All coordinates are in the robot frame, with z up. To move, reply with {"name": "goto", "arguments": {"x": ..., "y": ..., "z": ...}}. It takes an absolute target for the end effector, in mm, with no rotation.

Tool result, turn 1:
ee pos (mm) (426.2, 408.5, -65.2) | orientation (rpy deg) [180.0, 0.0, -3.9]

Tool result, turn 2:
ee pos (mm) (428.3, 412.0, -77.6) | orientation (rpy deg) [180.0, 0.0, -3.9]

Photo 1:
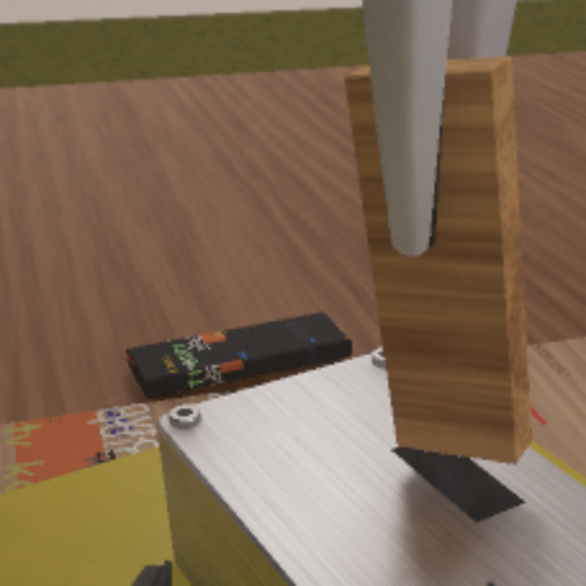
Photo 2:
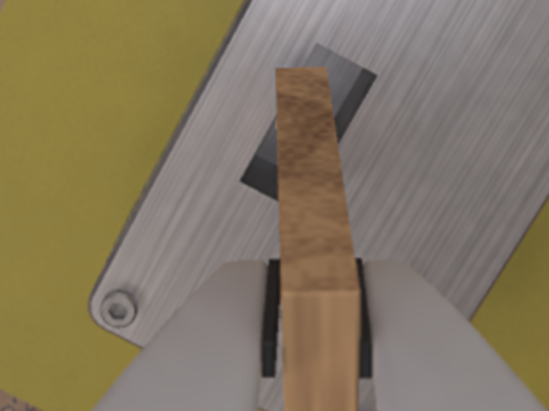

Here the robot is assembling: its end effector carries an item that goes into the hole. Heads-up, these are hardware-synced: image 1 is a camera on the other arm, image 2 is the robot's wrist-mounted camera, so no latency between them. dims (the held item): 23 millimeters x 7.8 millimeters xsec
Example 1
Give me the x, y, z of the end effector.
(428.3, 412.0, -77.6)
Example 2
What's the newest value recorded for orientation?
[180.0, 0.0, -3.9]
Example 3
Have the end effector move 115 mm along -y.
{"name": "goto", "arguments": {"x": 428.3, "y": 297.0, "z": -77.6}}
